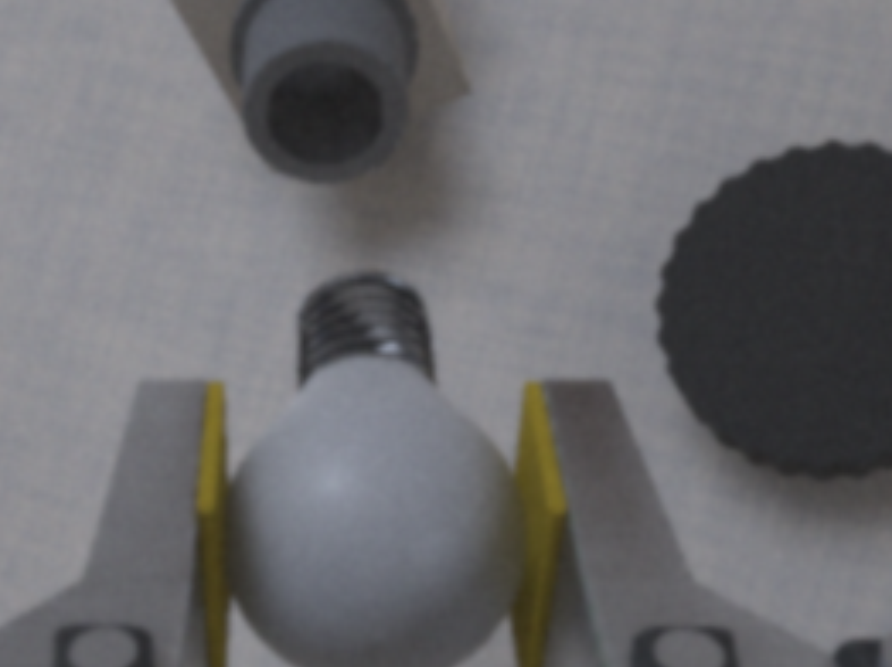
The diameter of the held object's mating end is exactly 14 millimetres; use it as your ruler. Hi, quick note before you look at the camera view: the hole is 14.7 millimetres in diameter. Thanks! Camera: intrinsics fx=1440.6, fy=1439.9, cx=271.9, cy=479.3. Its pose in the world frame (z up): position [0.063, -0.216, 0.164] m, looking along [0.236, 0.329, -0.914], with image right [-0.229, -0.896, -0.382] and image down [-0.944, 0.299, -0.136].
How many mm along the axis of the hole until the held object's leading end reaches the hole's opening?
40.3 mm
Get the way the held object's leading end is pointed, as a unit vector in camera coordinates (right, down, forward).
[0.02, -0.71, 0.70]
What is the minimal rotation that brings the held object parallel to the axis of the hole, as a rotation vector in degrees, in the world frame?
[0, 0, 0]
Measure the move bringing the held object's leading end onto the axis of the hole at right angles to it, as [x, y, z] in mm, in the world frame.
[0.6, 3.5, 1.0]
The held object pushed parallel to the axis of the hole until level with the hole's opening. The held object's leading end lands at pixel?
(355, 111)
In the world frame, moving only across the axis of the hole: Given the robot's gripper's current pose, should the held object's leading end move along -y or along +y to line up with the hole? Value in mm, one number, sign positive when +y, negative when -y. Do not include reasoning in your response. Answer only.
3.5
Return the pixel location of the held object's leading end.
(363, 319)
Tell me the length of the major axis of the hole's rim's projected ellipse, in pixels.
119
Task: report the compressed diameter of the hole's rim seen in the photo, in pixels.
103
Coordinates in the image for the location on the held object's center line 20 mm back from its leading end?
(369, 454)
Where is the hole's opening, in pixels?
(324, 115)
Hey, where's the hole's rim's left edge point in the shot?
(265, 117)
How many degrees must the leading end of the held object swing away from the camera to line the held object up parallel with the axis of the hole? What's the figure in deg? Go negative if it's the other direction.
0
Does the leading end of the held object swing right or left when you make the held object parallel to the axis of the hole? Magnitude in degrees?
0 degrees
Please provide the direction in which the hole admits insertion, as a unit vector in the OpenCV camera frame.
[0.02, -0.72, 0.70]
